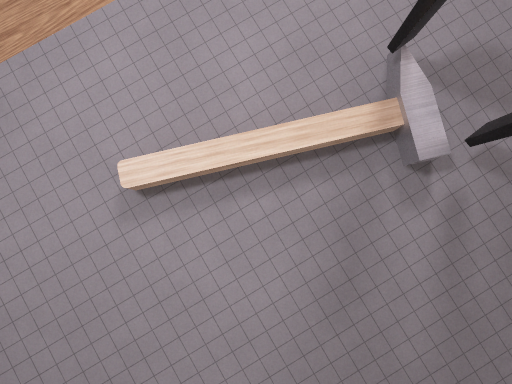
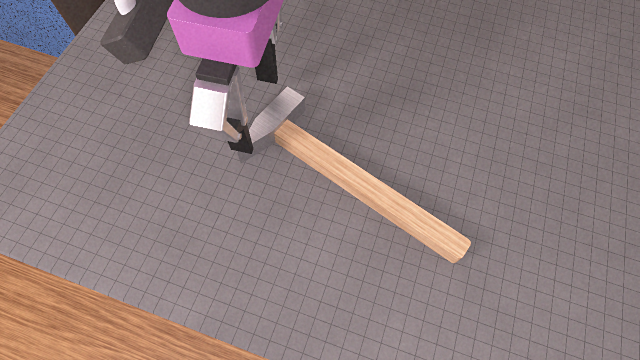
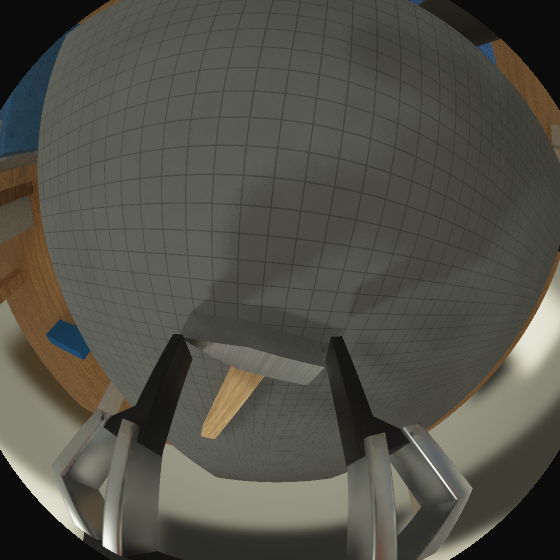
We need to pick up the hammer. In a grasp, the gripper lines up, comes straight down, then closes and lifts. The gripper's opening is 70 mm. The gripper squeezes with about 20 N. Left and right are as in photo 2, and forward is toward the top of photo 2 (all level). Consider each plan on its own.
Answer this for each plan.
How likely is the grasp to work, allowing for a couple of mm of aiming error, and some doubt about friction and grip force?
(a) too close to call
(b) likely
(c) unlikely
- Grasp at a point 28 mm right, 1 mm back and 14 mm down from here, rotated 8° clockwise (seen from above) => b
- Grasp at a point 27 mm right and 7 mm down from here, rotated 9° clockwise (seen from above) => c
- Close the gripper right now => c
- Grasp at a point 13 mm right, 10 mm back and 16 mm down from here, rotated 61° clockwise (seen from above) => a
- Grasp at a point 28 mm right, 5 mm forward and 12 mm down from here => b
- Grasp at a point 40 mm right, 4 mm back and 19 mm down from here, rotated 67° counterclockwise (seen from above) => c
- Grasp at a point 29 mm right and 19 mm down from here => b
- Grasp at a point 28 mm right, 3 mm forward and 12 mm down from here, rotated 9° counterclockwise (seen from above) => b
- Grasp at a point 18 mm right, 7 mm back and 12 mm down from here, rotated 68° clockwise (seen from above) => b
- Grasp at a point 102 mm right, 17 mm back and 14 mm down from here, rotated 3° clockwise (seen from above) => c
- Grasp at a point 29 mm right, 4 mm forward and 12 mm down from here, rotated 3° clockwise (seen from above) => b
